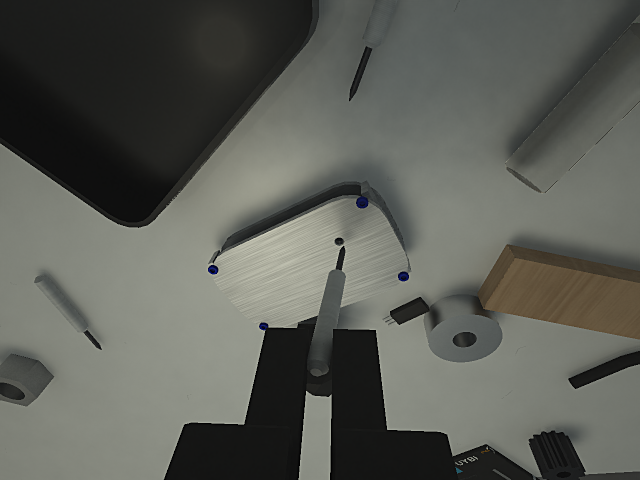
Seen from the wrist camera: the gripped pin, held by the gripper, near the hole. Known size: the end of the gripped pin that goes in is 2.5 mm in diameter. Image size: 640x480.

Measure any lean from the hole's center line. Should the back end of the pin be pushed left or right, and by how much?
Right, 6°
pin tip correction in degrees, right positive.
-6
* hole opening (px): (339, 241)
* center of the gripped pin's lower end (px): (343, 245)
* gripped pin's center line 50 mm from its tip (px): (323, 337)
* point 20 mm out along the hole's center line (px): (337, 271)
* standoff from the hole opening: 2.1 mm
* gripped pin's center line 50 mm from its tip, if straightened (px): (339, 339)
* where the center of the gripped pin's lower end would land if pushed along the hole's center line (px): (343, 243)
